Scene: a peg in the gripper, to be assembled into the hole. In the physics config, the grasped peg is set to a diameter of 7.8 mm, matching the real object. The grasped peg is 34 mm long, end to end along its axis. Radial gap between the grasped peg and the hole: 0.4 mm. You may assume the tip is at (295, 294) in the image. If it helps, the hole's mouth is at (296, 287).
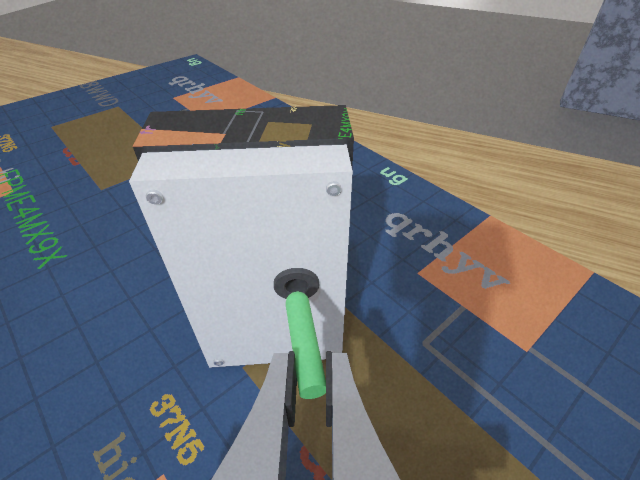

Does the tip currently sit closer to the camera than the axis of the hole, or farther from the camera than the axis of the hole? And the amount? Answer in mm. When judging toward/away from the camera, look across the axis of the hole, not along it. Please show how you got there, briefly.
Tip at (295, 294), hole at (296, 287)
Gap along the axis ≈ 12.7 mm
Pushed straight in, it lands at (295, 266)
Its miss has a component of 21.2 px closer to the camera
Scale that way ≈ 1.79 px/mm
Offset = 21.2 / 1.79 = 11.8 mm
=> closer, 11.8 mm
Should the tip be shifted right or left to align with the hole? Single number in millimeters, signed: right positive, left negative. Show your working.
Tip at (295, 294), hole at (296, 287)
Gap along the axis ≈ 12.7 mm
Pushed straight in, it lands at (295, 266)
Its miss has a component of 0.9 px left
Scale that way ≈ 2.75 px/mm
Offset = 0.9 / 2.75 = 0.3 mm
=> 0.3
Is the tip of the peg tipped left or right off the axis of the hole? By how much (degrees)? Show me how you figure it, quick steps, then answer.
Tip at (295, 294)
30 mm back along its center line: (311, 378)
If it were straight, that would be at (298, 380)
The difference has a component of 12.9 px right
At about 3.61 px/mm, that's 12.9 / 3.61 = 3.6 mm
Its rear end leans asin(3.6 / 30) = 7° that way, so its tip points left
=> left, 7°
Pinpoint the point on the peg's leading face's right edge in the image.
(301, 293)
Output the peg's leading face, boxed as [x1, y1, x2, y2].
[290, 291, 301, 297]
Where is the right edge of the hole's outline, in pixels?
(307, 286)
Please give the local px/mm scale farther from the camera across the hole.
1.7
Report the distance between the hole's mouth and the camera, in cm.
14.8 cm
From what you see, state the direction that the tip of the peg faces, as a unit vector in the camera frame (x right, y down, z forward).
[-0.20, -0.69, 0.69]
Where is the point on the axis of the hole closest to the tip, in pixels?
(297, 315)
